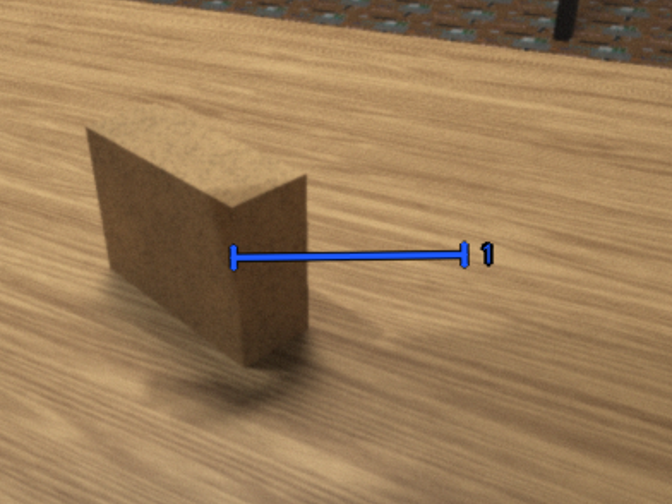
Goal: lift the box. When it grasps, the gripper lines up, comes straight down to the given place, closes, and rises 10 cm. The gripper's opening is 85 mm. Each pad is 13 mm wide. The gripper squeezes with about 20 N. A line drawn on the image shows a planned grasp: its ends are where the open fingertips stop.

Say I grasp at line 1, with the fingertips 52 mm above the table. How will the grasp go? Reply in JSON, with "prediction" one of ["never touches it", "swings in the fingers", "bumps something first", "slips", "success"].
{"prediction": "bumps something first"}
